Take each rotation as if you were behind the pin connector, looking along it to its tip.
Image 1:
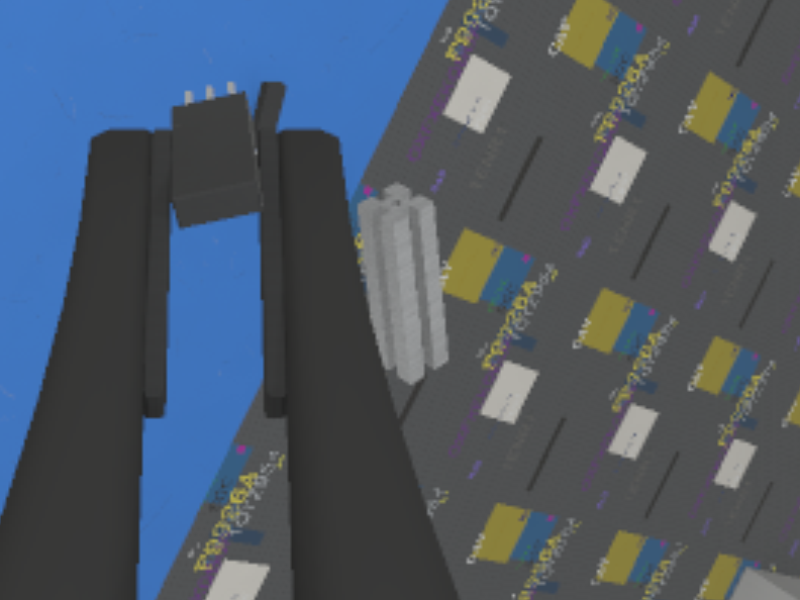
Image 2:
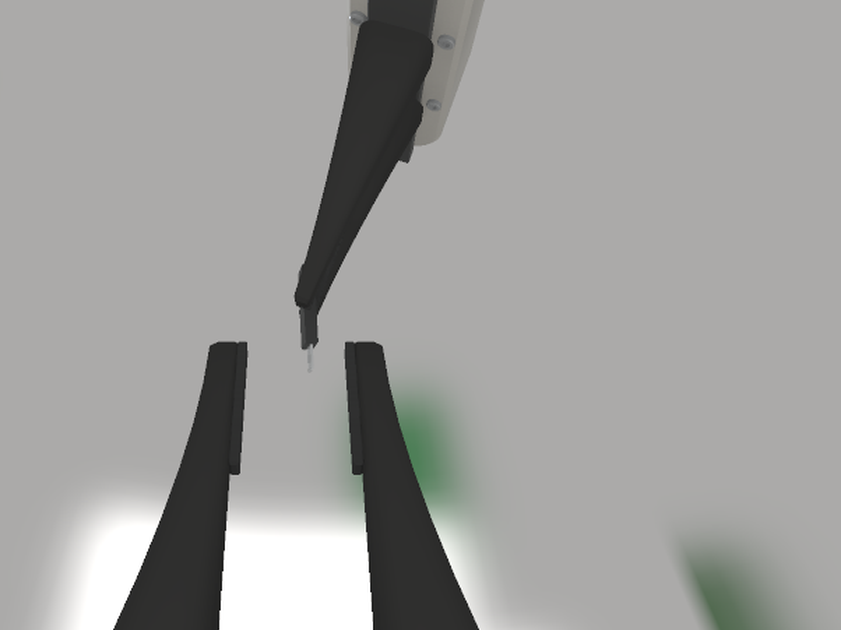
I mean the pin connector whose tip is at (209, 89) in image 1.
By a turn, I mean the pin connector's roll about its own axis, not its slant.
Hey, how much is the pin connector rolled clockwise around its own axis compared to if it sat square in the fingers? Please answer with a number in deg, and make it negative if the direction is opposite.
-13
